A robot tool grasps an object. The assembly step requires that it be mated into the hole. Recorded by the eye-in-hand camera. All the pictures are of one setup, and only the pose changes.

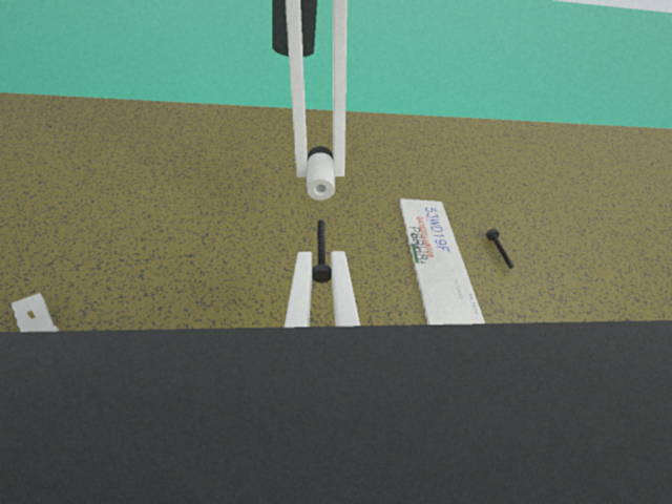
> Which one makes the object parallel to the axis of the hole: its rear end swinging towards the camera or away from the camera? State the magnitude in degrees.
0°
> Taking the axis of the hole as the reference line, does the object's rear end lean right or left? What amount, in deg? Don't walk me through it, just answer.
0°
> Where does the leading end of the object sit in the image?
(321,222)

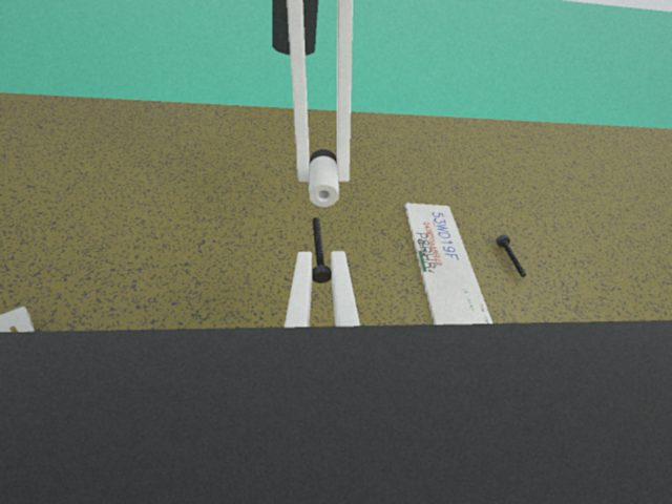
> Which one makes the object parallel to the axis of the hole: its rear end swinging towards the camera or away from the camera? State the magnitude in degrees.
towards, 4°
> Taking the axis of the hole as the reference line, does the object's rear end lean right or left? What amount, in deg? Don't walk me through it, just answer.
right, 4°
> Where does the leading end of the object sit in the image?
(315,219)

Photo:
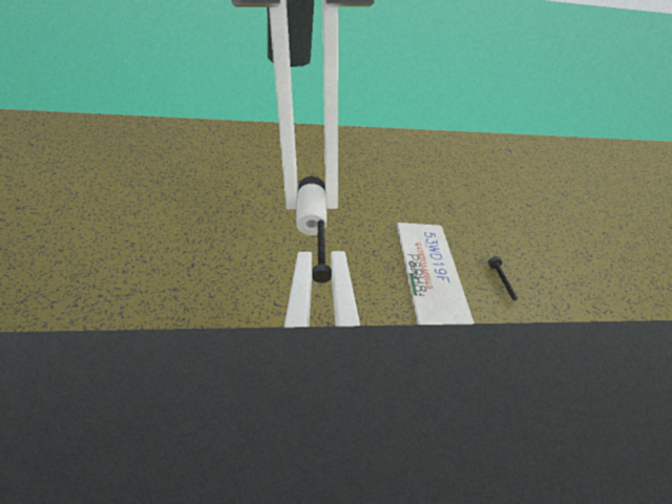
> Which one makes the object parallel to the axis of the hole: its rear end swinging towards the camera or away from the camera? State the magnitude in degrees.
0°
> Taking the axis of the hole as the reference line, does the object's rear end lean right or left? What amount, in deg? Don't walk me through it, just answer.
0°
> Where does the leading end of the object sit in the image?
(321,222)

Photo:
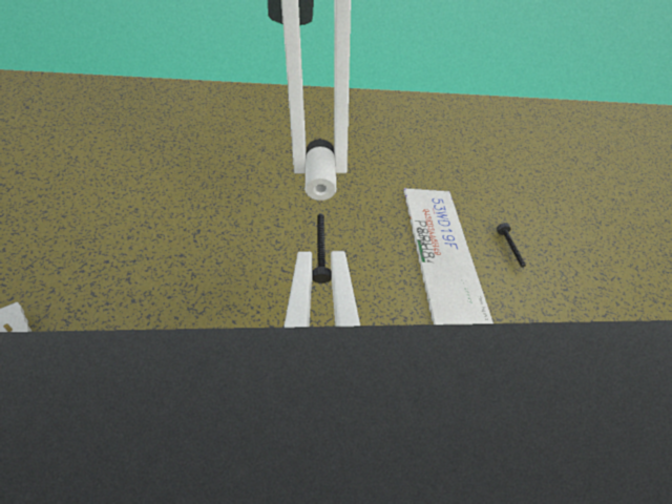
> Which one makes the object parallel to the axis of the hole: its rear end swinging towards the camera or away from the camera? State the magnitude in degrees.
towards, 5°
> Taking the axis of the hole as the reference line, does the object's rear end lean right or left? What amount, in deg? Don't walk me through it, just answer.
0°
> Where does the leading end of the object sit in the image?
(320,215)

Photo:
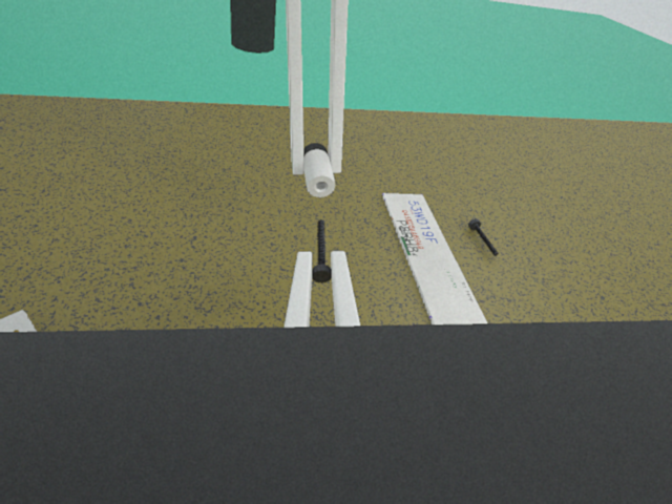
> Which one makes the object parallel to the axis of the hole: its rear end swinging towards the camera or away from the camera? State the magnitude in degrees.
away, 1°
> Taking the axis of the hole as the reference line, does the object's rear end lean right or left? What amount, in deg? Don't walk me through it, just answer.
left, 7°
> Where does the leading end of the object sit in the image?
(321,222)

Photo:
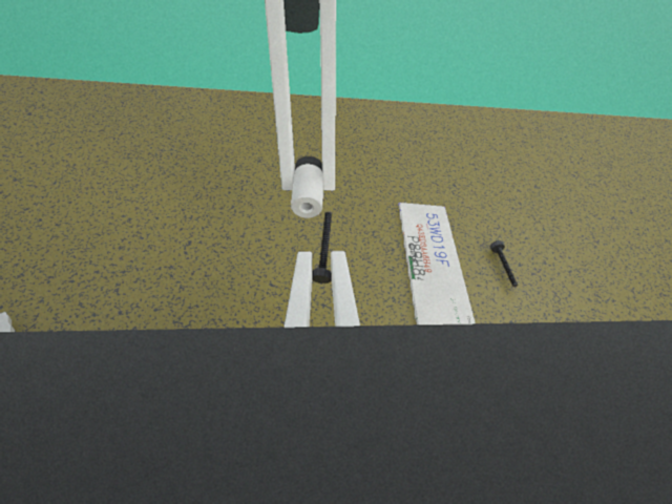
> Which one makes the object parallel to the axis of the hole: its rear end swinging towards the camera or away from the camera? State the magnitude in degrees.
towards, 11°
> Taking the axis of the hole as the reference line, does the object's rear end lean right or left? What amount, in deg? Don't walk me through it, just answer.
left, 4°
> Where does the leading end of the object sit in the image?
(328,213)

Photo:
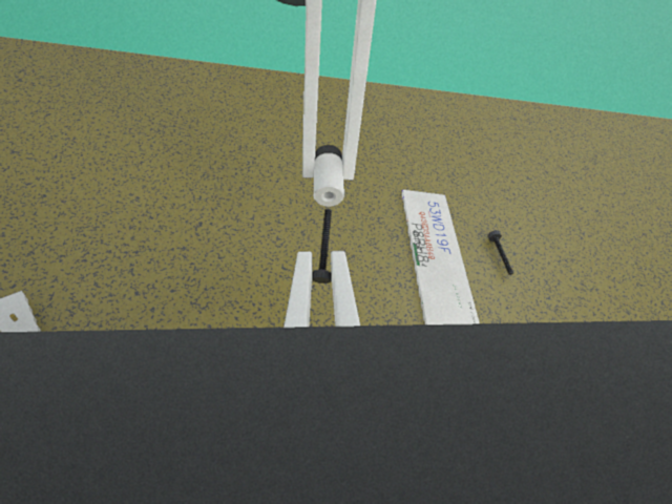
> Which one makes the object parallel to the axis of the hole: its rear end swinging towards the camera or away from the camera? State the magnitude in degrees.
towards, 13°
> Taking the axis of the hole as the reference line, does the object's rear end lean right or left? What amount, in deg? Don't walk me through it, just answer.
left, 6°
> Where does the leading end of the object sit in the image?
(328,210)

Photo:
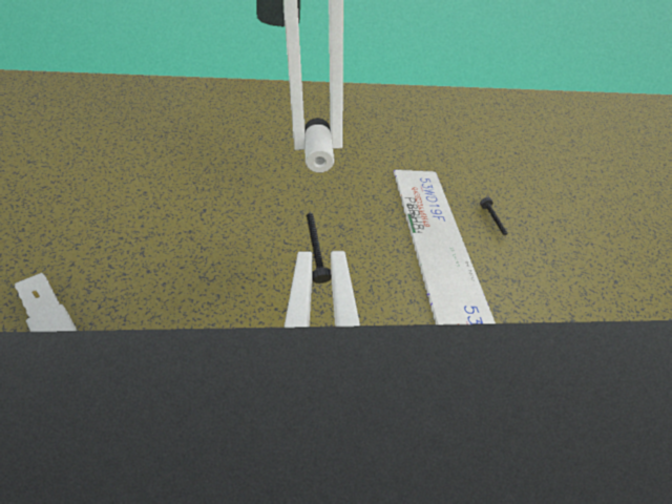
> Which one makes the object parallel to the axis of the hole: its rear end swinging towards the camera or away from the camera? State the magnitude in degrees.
towards, 10°
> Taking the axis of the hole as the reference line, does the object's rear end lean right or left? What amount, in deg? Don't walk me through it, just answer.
right, 7°
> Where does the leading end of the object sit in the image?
(309,214)
